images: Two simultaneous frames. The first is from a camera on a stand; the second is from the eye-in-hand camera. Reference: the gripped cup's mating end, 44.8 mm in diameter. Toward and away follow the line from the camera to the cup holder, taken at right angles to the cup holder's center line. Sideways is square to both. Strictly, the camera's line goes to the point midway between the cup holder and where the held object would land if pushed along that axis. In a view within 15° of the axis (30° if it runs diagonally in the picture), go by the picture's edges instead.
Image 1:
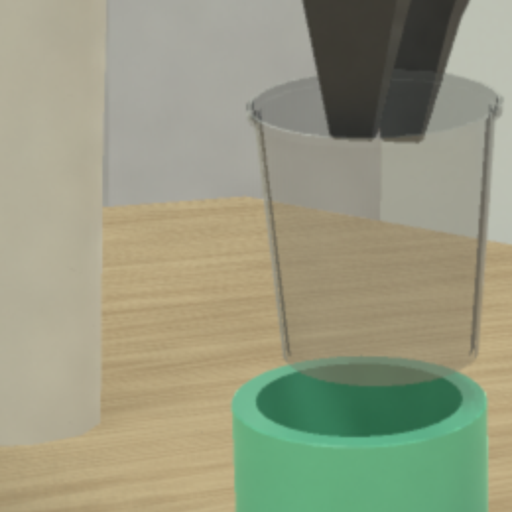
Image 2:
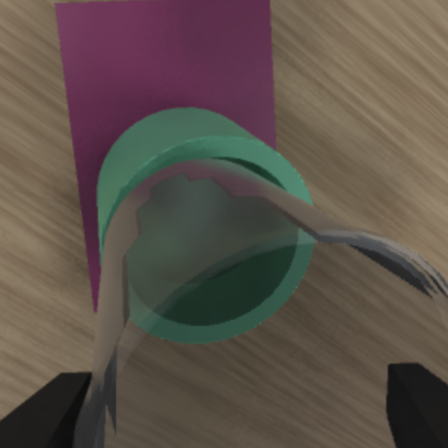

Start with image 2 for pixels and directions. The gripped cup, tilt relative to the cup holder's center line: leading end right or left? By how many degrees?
0.9° left

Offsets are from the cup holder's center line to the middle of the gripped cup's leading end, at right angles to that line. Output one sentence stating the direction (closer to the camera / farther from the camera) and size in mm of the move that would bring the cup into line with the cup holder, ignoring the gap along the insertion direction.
Move it 6.0 mm farther from the camera.

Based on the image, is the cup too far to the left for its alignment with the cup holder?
Yes

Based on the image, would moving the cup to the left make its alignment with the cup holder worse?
Yes
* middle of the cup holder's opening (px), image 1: (358, 398)
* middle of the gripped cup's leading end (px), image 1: (380, 350)
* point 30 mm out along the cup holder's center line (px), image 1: (355, 274)
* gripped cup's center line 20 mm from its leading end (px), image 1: (378, 267)
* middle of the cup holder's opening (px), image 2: (215, 243)
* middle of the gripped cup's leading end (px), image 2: (200, 249)
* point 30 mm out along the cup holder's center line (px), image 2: (249, 302)
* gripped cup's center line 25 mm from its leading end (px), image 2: (228, 302)
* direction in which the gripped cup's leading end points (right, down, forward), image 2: [-0.33, -0.18, 0.93]
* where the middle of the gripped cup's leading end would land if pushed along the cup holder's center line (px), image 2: (192, 232)
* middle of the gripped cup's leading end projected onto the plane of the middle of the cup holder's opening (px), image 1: (381, 390)
